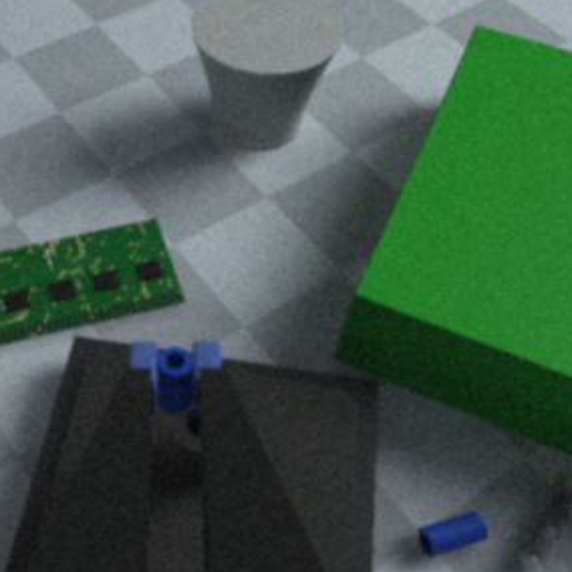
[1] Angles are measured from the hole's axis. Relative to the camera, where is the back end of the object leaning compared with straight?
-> Away from the camera

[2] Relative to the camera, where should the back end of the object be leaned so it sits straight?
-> Toward the camera

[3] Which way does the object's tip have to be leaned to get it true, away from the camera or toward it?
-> Away

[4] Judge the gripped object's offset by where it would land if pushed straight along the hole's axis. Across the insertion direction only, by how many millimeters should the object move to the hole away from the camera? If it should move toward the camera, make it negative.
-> -1.2 mm

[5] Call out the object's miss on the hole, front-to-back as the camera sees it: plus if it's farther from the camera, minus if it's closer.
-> +1.2 mm

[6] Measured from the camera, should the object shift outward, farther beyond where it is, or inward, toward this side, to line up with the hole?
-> Inward

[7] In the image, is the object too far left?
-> Yes

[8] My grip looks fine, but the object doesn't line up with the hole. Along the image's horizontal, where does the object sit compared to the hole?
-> To the left of it.

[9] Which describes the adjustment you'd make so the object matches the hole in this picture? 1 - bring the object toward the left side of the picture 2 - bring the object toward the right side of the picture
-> 2
